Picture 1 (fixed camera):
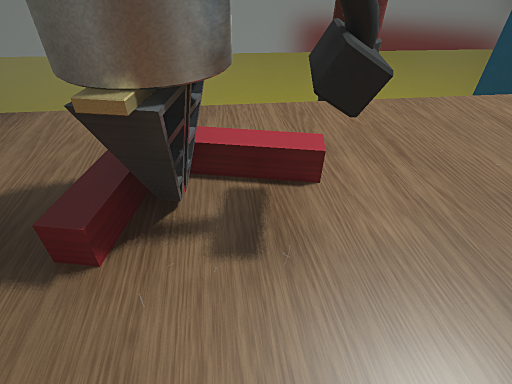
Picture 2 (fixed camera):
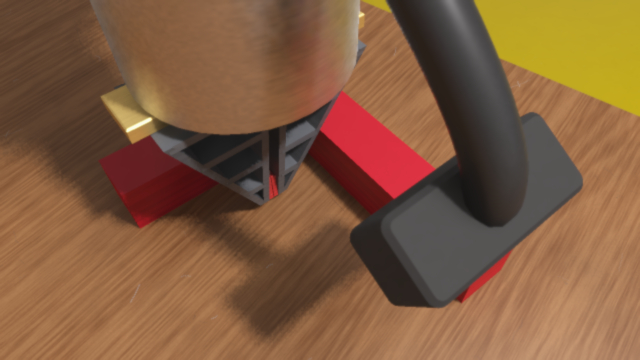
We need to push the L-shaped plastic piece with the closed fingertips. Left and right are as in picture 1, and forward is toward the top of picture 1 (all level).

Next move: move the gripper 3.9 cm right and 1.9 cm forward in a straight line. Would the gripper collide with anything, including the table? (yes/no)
yes
